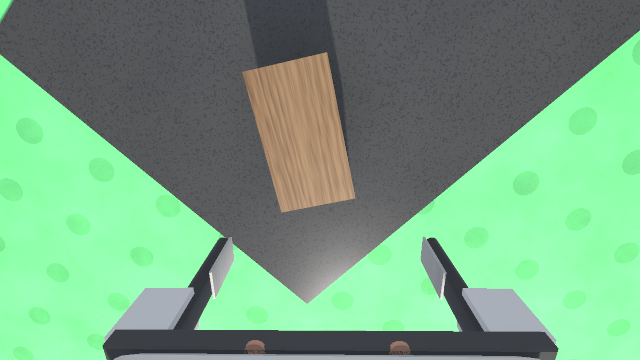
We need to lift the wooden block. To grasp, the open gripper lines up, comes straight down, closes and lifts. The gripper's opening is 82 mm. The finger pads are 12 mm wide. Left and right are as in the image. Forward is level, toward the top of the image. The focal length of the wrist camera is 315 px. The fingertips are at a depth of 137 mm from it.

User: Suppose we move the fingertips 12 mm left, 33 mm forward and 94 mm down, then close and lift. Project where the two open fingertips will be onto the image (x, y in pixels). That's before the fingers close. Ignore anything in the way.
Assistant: (250, 133) and (369, 132)

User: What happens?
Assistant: It's held firmly, and lifts cleanly.

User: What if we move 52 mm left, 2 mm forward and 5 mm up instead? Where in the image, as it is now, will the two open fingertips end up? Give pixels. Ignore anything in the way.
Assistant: (106, 249) and (299, 249)

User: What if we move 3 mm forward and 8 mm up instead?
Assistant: (227, 252) and (427, 252)

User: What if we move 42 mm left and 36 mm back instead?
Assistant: (152, 313) and (323, 314)

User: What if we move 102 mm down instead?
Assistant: (271, 175) and (381, 175)

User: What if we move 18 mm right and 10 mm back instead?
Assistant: (274, 267) and (459, 267)

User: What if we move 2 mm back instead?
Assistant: (233, 251) and (420, 251)
